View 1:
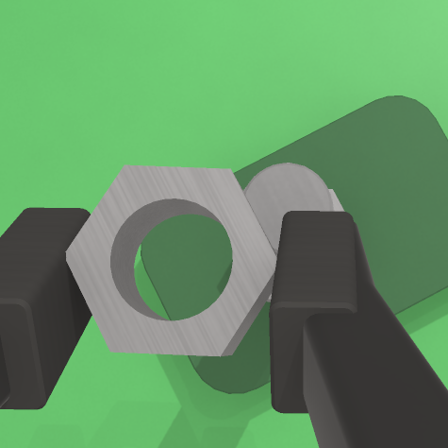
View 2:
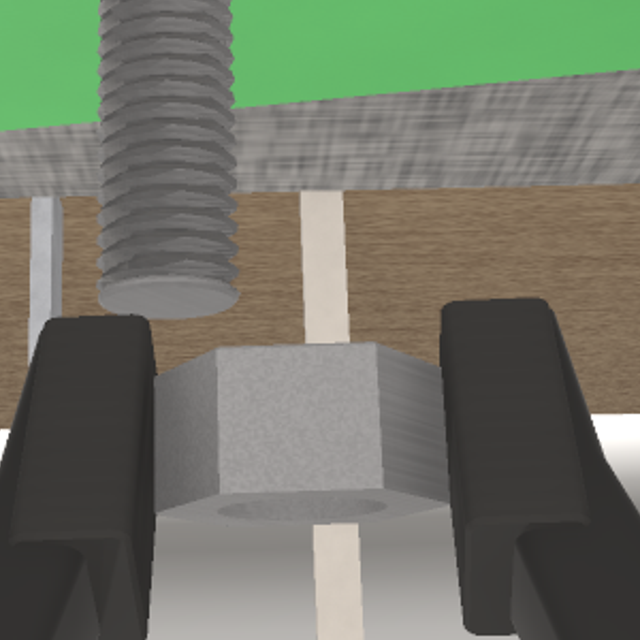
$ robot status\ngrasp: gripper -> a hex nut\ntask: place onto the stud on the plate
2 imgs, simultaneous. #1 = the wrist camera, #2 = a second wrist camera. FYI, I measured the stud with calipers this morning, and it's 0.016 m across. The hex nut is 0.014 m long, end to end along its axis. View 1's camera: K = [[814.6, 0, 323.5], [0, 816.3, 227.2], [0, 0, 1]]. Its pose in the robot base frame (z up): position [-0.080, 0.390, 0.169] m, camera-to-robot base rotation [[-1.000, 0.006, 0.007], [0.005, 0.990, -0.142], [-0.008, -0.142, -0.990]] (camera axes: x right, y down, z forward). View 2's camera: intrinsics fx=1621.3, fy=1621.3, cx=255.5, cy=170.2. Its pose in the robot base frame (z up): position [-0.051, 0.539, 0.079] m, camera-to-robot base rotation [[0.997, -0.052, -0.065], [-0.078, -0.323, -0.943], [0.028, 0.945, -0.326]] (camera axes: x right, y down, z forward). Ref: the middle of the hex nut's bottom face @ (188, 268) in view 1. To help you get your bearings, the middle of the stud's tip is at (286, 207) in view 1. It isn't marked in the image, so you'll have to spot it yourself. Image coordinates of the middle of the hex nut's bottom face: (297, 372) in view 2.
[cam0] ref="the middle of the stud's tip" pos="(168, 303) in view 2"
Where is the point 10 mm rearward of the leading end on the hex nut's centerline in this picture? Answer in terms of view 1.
(176, 261)
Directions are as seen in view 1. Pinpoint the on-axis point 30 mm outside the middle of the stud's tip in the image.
(274, 169)
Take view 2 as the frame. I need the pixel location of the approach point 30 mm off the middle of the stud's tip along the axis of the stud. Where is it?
(171, 584)
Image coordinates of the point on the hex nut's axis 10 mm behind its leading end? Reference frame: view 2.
(301, 472)
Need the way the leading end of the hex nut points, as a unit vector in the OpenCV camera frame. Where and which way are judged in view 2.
[-0.03, -0.94, 0.33]
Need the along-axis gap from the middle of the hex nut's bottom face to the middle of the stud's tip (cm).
1.1 cm
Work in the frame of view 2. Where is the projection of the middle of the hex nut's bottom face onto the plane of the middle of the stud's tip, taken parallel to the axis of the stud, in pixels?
(293, 270)
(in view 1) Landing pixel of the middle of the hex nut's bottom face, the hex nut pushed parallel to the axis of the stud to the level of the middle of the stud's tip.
(199, 274)
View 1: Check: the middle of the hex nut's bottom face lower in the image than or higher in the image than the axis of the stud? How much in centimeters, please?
lower, 1.1 cm
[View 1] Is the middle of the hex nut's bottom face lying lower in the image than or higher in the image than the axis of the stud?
lower
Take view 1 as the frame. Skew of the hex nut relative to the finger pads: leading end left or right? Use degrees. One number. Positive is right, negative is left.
0
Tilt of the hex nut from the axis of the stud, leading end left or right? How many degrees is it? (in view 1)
0°
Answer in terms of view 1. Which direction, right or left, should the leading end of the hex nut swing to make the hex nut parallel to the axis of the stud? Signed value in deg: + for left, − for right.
0
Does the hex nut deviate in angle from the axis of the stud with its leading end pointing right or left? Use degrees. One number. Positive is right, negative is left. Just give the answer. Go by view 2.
0
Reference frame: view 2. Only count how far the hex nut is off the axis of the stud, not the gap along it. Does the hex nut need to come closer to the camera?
No.
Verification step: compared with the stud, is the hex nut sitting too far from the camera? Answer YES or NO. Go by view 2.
NO
